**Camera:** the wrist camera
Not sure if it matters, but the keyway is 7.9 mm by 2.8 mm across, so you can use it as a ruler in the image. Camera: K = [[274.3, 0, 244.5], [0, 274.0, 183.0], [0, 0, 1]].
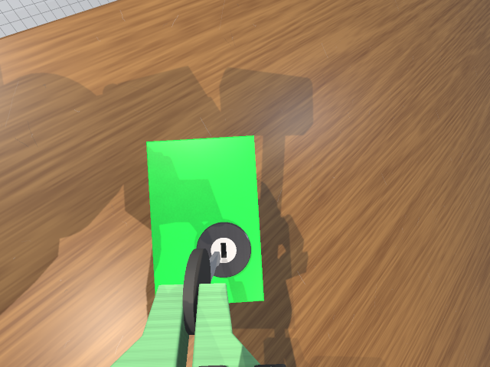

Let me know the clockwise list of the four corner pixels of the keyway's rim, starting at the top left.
x=220, y=242, x=225, y=242, x=226, y=257, x=221, y=258
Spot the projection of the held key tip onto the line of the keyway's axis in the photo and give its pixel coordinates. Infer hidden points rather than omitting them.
x=222, y=254
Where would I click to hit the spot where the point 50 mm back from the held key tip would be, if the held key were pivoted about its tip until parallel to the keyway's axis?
x=204, y=299
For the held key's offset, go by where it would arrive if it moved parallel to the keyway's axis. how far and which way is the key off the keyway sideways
2.2 mm left
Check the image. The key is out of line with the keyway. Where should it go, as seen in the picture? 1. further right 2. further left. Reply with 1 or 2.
1
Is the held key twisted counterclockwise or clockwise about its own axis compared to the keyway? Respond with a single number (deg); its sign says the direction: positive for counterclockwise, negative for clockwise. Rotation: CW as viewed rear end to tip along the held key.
-2
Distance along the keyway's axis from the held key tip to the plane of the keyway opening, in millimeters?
Unclear from nearly end-on: probably 0 to 11 mm. A side view would settle it.
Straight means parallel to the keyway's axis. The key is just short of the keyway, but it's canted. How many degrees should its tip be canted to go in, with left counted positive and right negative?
+5°
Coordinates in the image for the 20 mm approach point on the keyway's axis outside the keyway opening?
x=220, y=260
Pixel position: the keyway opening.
x=223, y=250
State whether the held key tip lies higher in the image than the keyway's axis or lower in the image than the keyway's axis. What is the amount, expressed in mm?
lower, 1.4 mm
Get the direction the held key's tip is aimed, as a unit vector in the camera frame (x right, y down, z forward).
[0.07, 0.00, 1.00]
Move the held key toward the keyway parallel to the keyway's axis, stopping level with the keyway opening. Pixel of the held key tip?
x=219, y=253
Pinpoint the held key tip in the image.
x=218, y=257
